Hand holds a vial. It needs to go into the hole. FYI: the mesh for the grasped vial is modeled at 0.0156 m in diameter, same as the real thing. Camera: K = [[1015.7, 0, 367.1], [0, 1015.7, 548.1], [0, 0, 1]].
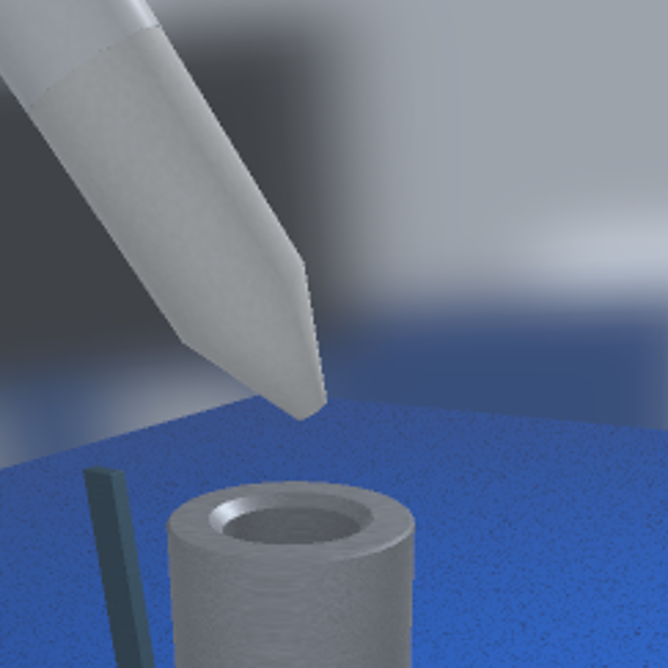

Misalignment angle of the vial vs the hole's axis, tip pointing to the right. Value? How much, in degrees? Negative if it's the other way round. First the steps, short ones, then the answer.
Tip at [312, 410]
30 mm back along its center line: [155, 166]
If it were straight, that would be at [309, 121]
The difference has a component of 155.6 px to the left
At about 9.87 px/mm, that's 155.6 / 9.87 = 15.8 mm
Its rear end leans asin(15.8 / 30) = 32° that way, so its tip points to the right
So: 32

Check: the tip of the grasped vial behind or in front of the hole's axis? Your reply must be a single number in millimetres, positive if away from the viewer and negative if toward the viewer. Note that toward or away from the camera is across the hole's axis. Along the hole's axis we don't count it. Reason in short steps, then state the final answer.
Tip at [312, 410], hole at [291, 516]
Gap along the axis ≈ 13.8 mm
Pushed straight in, it lands at [312, 525]
Its miss has a component of 9.7 px toward the viewer
Scale that way ≈ 2.75 px/mm
Offset = 9.7 / 2.75 = 3.5 mm
So: -3.5

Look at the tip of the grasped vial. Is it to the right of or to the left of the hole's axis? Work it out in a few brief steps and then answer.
Tip at [312, 410], hole at [291, 516]
Gap along the axis ≈ 13.8 mm
Pushed straight in, it lands at [312, 525]
Its miss has a component of 21.3 px to the right
Scale that way ≈ 8.44 px/mm
Offset = 21.3 / 8.44 = 2.5 mm
So: Right

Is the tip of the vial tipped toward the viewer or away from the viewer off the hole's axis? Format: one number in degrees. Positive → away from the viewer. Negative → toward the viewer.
1
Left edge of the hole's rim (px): [222, 517]
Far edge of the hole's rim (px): [291, 495]
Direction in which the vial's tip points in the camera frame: [0.51, 0.78, 0.35]
